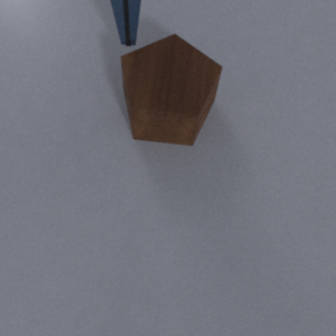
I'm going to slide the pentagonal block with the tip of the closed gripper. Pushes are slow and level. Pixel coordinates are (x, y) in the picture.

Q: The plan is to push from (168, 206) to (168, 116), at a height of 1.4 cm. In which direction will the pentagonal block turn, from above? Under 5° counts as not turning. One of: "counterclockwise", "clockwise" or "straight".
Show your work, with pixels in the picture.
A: In the picture, it goes mostly up.
The center of mass is at (168, 92).
The push's line passes through the center of mass.
Pushing up, through the center of mass, slides it with almost no turn.
Answer: straight
